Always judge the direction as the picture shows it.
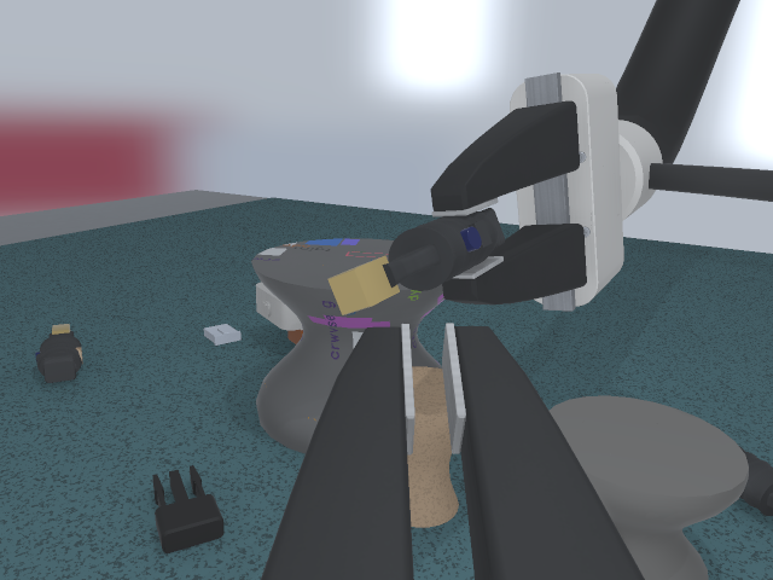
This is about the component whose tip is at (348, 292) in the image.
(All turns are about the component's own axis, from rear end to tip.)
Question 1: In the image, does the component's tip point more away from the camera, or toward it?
Toward
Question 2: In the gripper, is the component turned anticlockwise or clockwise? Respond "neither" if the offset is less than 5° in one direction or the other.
Anticlockwise
